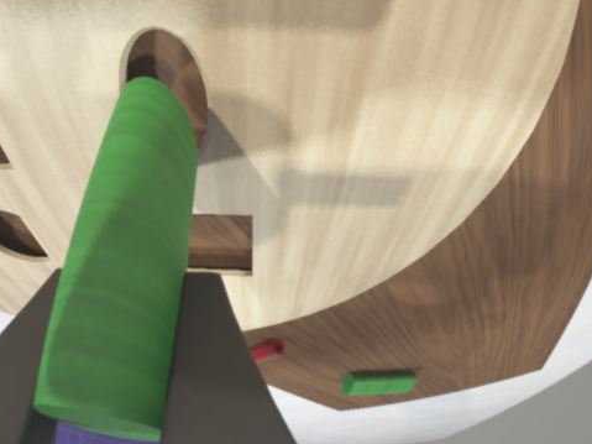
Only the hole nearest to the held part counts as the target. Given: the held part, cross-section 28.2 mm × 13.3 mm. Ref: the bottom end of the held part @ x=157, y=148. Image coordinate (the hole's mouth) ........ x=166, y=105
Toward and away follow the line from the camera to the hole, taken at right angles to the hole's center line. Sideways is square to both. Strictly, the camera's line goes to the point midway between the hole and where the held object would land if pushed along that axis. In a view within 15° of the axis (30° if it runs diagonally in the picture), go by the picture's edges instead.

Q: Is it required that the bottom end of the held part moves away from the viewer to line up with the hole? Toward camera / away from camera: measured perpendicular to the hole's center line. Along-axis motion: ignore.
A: No

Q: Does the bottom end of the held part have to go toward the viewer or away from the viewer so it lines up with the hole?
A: Toward

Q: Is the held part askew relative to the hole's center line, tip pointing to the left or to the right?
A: Left

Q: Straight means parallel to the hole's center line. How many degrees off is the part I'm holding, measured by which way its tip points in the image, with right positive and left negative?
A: -2°

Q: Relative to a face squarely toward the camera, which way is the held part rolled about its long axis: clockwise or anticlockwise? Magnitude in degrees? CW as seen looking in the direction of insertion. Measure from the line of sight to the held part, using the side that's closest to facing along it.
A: 18° anticlockwise

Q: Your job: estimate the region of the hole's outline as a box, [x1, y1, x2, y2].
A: [124, 32, 207, 162]

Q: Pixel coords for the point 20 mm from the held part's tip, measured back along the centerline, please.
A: x=136, y=252

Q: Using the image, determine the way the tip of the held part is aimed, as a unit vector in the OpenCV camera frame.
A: [0.00, -0.79, 0.61]

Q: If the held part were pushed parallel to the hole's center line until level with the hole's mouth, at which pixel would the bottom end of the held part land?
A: x=165, y=117
